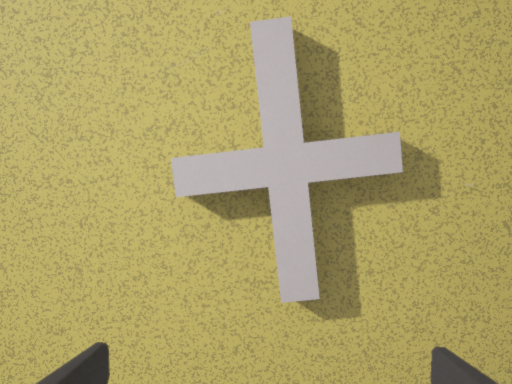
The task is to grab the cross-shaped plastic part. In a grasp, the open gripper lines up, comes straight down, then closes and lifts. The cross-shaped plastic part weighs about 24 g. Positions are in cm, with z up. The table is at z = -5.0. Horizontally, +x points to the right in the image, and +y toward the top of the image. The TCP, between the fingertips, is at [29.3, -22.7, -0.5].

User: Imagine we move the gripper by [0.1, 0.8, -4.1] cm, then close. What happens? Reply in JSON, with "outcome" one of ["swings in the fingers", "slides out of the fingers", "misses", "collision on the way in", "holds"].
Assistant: {"outcome": "holds"}

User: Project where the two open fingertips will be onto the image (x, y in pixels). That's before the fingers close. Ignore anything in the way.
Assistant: [152, 286] and [390, 288]

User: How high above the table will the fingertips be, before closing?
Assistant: 0.4 cm

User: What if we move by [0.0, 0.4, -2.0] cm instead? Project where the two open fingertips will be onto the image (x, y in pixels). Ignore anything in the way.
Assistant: [132, 319] and [406, 322]

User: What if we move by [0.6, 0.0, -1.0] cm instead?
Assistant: [139, 345] and [437, 349]
